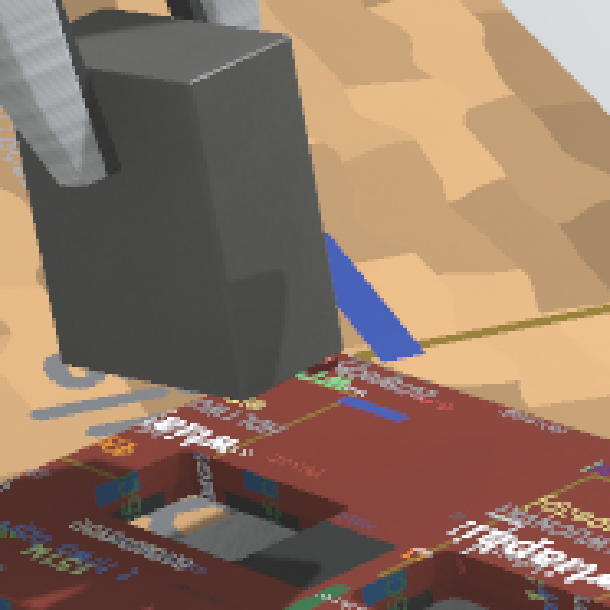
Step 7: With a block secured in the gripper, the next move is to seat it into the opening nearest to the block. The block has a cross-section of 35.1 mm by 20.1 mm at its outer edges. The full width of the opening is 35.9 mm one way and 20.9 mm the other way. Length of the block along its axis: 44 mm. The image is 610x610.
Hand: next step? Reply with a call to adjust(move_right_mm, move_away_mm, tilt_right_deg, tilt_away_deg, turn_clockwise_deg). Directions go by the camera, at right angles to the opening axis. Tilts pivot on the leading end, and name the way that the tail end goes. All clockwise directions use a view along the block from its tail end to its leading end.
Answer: adjust(-2.2, -5.5, 1, -1, 7)
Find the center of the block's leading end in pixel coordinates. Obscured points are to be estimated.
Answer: (202, 356)
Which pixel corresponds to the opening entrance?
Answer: (209, 503)
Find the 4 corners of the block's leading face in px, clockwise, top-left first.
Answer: (58, 364), (161, 312), (347, 348), (245, 403)
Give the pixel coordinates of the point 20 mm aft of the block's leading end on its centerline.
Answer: (176, 217)
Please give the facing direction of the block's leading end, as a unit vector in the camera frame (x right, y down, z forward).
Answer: [0.10, 0.88, 0.47]
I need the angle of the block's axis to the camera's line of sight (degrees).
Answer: 69
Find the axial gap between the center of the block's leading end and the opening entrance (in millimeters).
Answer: 19.1
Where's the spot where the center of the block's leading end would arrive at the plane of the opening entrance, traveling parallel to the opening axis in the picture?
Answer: (223, 486)
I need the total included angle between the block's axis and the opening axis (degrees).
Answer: 2
